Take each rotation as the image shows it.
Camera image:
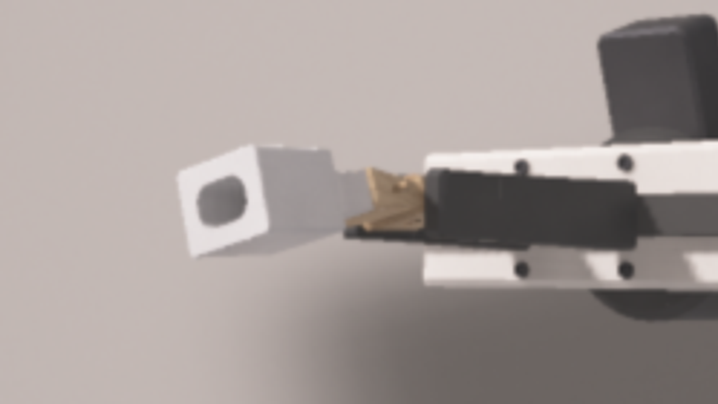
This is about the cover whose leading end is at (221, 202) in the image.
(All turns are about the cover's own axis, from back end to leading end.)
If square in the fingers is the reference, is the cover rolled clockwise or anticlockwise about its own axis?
anticlockwise
